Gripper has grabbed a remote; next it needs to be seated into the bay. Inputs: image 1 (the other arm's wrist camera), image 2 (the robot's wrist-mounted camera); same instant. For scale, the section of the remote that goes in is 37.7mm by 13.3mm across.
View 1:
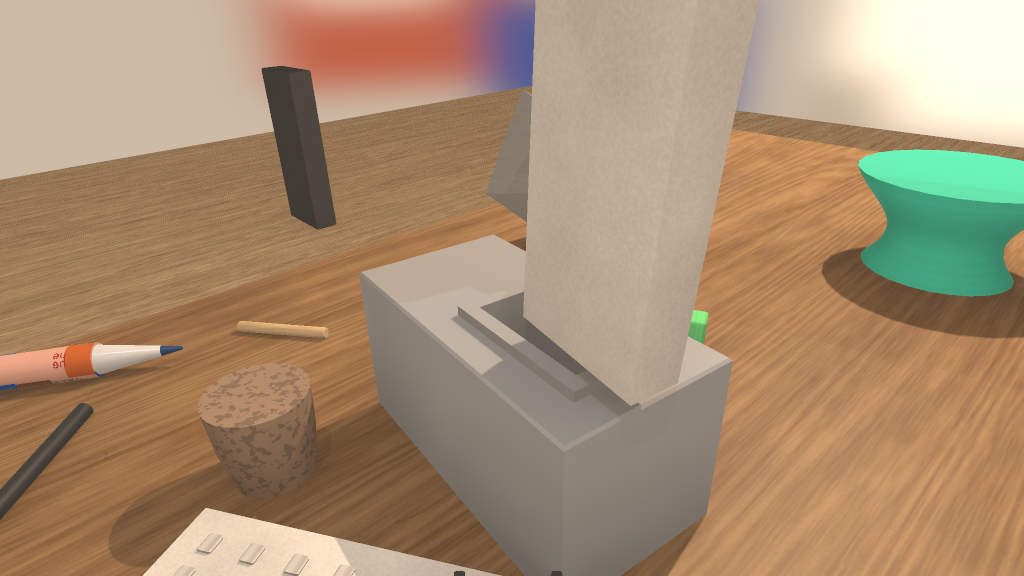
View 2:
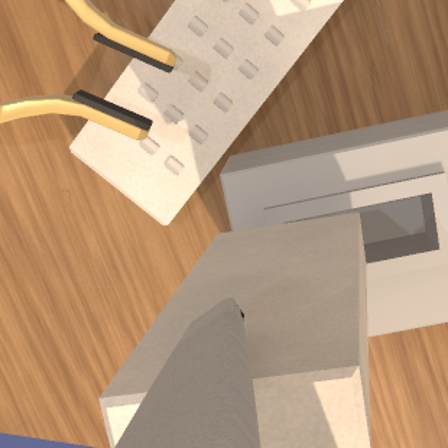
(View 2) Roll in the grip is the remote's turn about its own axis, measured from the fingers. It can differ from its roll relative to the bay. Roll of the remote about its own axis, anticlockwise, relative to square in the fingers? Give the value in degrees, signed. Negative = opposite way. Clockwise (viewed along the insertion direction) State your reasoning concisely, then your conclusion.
Across its leading end, its midline runs from (226, 256) to (358, 237)
Square in the fingers, that would run from (238, 282) to (347, 209)
So it's rolled about 26° clockwise
=> -26
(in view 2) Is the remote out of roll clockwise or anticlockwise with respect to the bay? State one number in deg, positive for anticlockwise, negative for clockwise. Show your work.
Across its leading end, its midline runs from (226, 256) to (358, 237)
Matched to the bay, that would run from (227, 258) to (357, 234)
So it's rolled about 2° clockwise
=> -2
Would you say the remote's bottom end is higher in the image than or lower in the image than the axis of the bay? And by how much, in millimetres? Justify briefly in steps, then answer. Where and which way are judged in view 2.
Leading end at (291, 246), bay at (361, 236)
Gap along the axis ≈ 3.2 mm
Pushed straight in, it lands at (291, 244)
Its miss has a component of 8.8 px toward the bottom of the picture
Scale that way ≈ 3.71 px/mm
Offset = 8.8 / 3.71 = 2.4 mm
=> lower, 2.4 mm
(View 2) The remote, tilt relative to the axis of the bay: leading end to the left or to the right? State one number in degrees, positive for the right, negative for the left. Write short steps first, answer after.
Leading end at (291, 246)
50 mm back along its center line: (276, 295)
If it were straight, that would be at (293, 291)
The difference has a component of 17.8 px to the left
At about 4.64 px/mm, that's 17.8 / 4.64 = 3.8 mm
Its back end leans asin(3.8 / 50) = 4° that way, so its leading end points to the right
=> 4
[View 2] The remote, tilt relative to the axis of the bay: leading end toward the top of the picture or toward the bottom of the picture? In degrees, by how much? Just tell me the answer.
up, 1°
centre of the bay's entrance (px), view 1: (547, 328)
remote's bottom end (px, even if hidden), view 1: (594, 351)
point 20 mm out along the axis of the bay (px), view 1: (547, 255)
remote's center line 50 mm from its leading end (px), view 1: (619, 131)
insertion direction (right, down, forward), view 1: [0.03, 0.89, 0.46]
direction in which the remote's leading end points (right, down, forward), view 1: [-0.02, 0.86, 0.51]
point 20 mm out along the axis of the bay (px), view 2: (368, 250)
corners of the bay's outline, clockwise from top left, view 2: (283, 222), (431, 192), (439, 249), (294, 278)
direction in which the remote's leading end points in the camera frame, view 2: [0.10, -0.35, 0.93]
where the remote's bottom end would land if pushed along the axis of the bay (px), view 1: (593, 363)
